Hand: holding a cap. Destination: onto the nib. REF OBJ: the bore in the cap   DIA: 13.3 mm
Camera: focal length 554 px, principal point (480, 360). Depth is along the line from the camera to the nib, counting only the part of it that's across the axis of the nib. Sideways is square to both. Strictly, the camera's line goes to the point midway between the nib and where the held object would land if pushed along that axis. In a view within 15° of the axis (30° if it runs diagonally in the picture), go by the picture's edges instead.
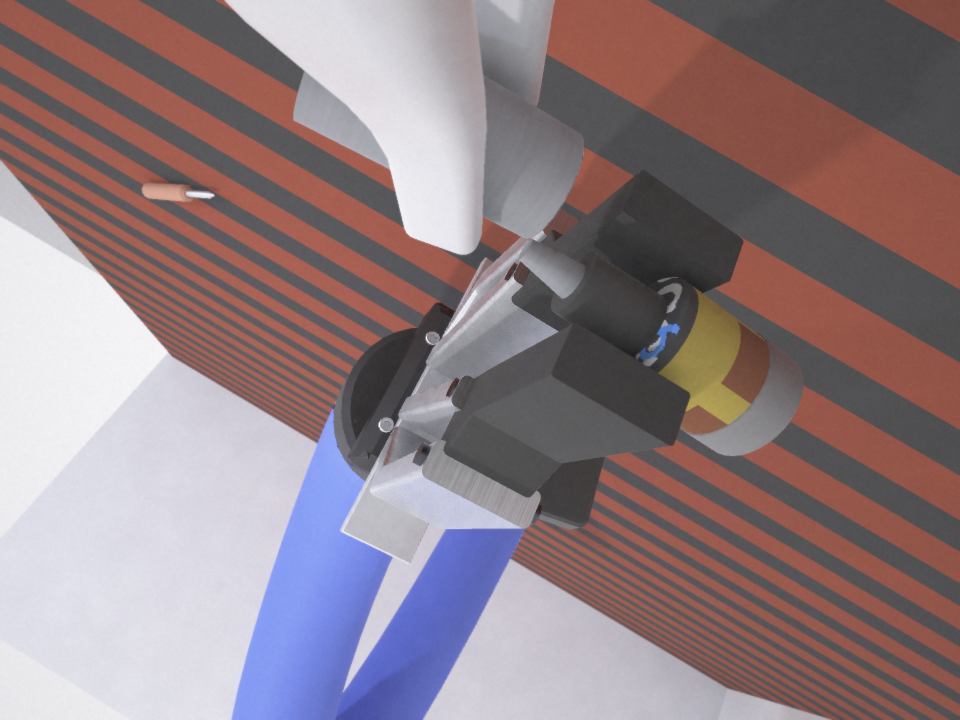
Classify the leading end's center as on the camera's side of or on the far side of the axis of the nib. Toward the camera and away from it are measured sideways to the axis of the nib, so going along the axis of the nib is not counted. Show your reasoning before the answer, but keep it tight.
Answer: Leading end at (551, 187), nib at (525, 249)
Gap along the axis ≈ 2.5 mm
Pushed straight on, it lands at (565, 197)
Its miss has a component of 3.2 px towards the camera
Scale that way ≈ 1.48 px/mm
Offset = 3.2 / 1.48 = 2.2 mm
Answer: Camera's side

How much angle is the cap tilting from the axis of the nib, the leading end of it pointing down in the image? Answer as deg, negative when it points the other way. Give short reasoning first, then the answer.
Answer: Leading end at (551, 187)
10 mm back along its center line: (490, 153)
If it were straight, that would be at (494, 145)
The difference has a component of 9.2 px down in the image
At about 7.63 px/mm, that's 9.2 / 7.63 = 1.2 mm
Its back end leans asin(1.2 / 10) = 7° that way, so its leading end points up in the image
Answer: -7

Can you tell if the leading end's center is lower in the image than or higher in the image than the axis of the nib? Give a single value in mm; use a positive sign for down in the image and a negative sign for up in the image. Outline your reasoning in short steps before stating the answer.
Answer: Leading end at (551, 187), nib at (525, 249)
Gap along the axis ≈ 2.5 mm
Pushed straight on, it lands at (565, 197)
Its miss has a component of 64.9 px up in the image
Scale that way ≈ 6.99 px/mm
Offset = 64.9 / 6.99 = 9.3 mm
Answer: -9.3

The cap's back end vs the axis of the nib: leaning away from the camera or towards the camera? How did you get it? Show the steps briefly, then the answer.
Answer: If it were straight, the cap would be seen about 79° from end-on
It's seen about 72° from end-on
Its back end leans 79 - 72 = 7° towards the camera, so its leading end points away from the camera
Answer: Towards
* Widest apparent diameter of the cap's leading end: 118 px
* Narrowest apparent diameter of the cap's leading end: 35 px
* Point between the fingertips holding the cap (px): (474, 167)
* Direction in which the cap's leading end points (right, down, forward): [0.87, 0.36, 0.33]
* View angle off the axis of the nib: 78°
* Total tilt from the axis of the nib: 10°
